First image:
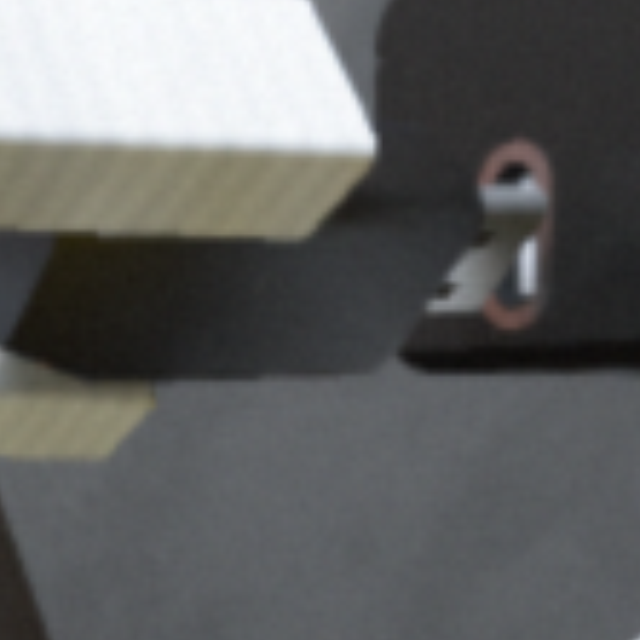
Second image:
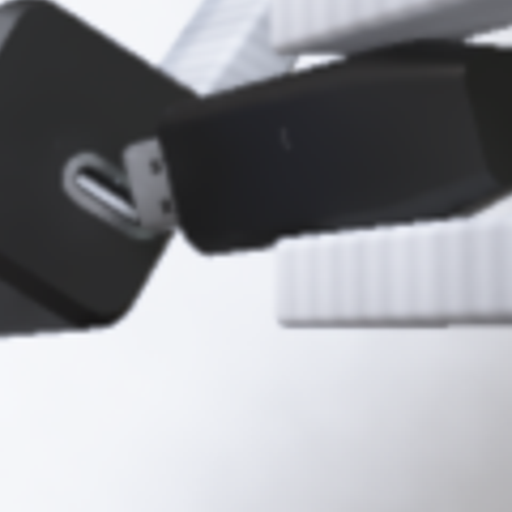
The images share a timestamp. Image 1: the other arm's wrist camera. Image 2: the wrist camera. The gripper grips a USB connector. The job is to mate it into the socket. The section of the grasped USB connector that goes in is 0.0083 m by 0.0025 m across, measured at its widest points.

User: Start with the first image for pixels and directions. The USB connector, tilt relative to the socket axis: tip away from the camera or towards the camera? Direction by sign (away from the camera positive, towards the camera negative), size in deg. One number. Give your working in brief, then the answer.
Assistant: If it were straight, the USB connector would be seen about 47° from end-on
It's seen about 46° from end-on
Its rear end leans 47 - 46 = 1° towards the camera, so its tip points away from the camera
Final answer: 1
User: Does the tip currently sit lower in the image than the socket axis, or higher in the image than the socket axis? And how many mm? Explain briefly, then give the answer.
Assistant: Tip at (502, 250), socket at (514, 235)
Gap along the axis ≈ 1.7 mm
Pushed straight in, it lands at (529, 250)
Its miss has a component of 15.2 px down in the image
Scale that way ≈ 17.81 px/mm
Offset = 15.2 / 17.81 = 0.9 mm
Final answer: 0.9 mm lower
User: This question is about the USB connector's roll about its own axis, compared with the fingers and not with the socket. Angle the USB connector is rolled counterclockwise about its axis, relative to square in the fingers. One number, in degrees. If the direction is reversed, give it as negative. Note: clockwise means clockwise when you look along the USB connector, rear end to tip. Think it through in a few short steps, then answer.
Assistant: Across its tip, its midline runs from (461, 305) to (545, 191)
Square in the fingers, that would run from (453, 294) to (554, 203)
So it's rolled about 13° counterclockwise
Final answer: 13
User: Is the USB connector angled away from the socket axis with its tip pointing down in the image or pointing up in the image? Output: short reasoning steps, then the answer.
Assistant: Tip at (502, 250)
30 mm back along its center line: (10, 260)
If it were straight, that would be at (7, 241)
The difference has a component of 19.2 px down in the image
At about 18.84 px/mm, that's 19.2 / 18.84 = 1.0 mm
Its rear end leans asin(1.0 / 30) = 2° that way, so its tip points up in the image
Final answer: up
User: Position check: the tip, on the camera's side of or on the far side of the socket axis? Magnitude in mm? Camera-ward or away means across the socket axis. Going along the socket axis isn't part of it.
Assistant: 1.1 mm to the camera's side
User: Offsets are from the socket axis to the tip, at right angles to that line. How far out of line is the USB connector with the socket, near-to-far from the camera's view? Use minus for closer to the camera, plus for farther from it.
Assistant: -1.1 mm
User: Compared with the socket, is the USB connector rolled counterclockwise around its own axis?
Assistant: no
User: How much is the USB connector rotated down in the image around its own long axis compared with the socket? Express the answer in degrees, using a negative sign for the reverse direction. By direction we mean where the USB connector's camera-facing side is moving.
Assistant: 44
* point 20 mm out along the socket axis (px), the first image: (194, 229)
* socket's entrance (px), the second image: (114, 196)
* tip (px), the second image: (143, 189)
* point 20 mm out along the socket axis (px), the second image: (313, 151)
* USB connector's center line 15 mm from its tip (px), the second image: (297, 158)
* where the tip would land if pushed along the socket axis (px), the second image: (128, 192)
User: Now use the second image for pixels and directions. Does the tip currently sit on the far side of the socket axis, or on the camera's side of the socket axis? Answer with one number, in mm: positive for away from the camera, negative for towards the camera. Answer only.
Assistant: 1.4
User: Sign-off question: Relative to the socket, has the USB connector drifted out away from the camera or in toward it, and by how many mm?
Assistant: Out away from the camera, 1.4 mm
